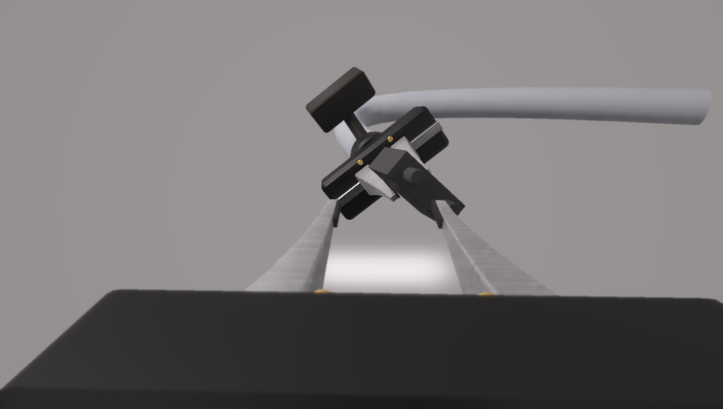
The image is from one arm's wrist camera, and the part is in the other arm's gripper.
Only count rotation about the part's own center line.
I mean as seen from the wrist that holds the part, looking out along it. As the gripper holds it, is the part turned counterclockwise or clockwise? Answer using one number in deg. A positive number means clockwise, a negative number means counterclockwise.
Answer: 11
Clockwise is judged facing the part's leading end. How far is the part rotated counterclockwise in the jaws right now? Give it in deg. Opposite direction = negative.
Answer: 11
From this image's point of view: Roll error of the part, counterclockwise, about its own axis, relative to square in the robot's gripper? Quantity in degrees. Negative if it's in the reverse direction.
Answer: 11
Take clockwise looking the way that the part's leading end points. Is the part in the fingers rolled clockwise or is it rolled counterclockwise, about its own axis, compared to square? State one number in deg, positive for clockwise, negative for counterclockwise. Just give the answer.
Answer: 11
